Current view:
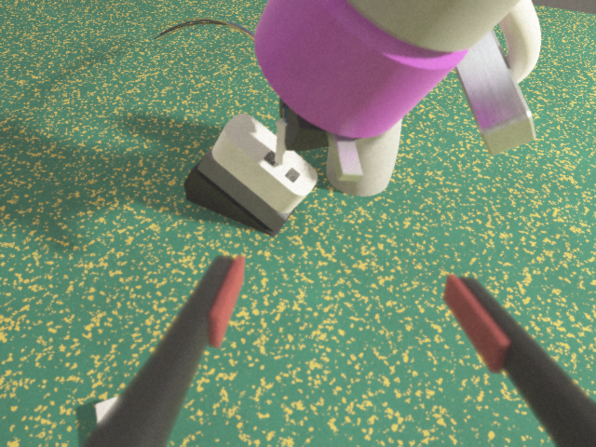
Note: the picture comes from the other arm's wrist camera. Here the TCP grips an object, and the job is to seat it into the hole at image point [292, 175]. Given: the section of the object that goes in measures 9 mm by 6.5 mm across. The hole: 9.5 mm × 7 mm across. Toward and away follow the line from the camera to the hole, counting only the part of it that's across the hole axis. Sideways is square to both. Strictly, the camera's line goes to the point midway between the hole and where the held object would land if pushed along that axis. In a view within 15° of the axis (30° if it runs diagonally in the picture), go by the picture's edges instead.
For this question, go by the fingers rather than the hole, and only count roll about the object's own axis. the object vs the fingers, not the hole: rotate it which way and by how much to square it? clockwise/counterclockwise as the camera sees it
clockwise, 33°
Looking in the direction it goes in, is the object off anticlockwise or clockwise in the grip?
anticlockwise
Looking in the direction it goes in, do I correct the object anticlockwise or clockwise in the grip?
clockwise
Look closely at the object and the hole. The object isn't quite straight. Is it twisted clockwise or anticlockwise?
clockwise
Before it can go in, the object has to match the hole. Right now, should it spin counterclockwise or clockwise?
counterclockwise
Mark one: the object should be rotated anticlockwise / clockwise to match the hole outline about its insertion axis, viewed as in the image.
anticlockwise
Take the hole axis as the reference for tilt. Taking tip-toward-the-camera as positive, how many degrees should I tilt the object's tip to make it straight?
-10 degrees
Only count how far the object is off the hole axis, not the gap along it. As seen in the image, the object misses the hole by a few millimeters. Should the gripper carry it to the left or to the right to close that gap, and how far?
To the right, 8.8 mm
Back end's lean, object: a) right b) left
b
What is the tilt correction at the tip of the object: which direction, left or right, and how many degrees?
Left, 29°
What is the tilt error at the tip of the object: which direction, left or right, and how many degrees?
Right, 29°
